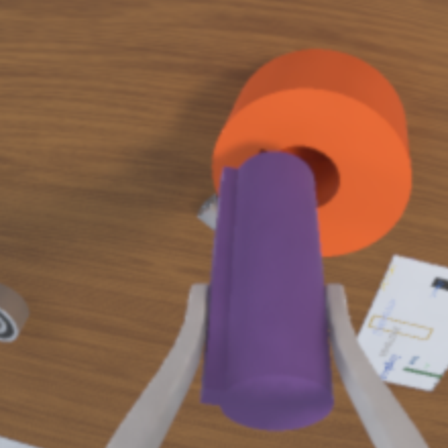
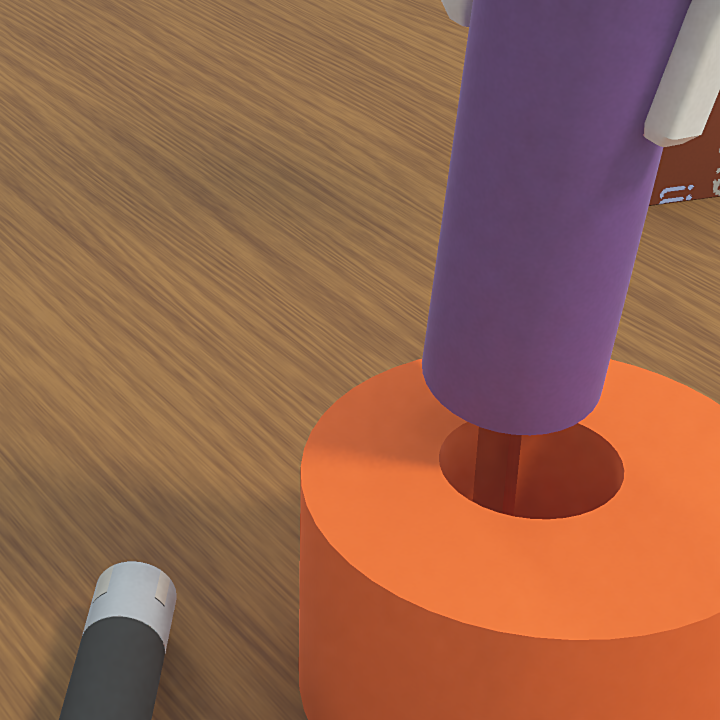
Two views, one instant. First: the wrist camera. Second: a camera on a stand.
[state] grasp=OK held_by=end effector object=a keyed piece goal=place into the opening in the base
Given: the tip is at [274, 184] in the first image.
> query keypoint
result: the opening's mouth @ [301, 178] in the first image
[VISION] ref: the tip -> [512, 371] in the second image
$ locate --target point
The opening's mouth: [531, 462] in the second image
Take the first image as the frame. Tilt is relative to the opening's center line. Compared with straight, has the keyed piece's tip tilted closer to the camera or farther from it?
Closer to the camera.
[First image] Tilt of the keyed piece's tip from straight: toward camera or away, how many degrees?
Toward, 3°
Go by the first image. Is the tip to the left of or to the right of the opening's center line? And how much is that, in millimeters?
10 mm left
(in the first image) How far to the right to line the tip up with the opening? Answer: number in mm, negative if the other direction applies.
+10
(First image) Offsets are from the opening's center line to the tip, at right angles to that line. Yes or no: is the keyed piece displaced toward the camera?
Yes
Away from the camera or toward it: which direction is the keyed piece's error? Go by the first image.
Toward the camera.
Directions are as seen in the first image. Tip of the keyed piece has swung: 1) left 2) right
1
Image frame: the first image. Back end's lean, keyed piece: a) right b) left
a
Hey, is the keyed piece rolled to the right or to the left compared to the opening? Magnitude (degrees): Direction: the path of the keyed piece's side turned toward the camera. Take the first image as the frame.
13° left
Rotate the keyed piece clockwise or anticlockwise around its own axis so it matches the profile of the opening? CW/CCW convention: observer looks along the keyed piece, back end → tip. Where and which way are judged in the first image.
clockwise
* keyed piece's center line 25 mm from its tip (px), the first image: [274, 230]
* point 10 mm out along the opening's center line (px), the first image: [298, 193]
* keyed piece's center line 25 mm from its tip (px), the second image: [536, 248]
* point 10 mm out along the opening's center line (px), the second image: [536, 410]
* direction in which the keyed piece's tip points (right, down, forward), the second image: [-0.08, 0.75, 0.66]
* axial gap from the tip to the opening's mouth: 11 mm
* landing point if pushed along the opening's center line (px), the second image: [506, 429]
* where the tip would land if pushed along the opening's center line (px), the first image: [278, 168]
